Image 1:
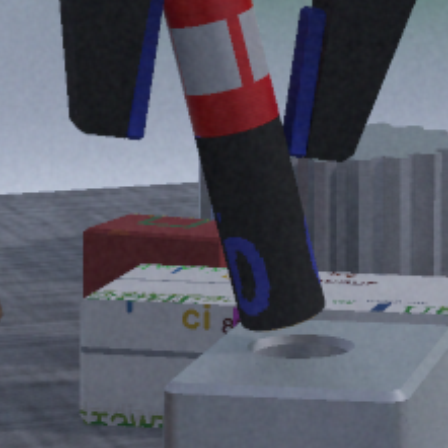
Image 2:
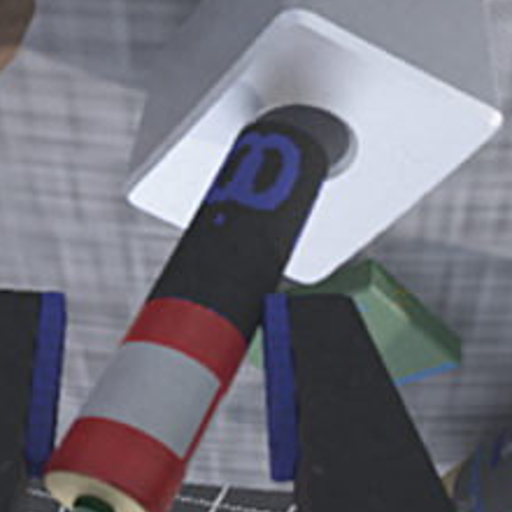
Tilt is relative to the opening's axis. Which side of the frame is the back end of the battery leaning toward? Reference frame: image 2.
Left
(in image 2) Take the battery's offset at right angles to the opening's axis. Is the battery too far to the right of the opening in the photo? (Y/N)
N
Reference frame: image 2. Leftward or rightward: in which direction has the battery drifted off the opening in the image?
Leftward
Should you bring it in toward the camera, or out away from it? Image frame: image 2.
Out away from it
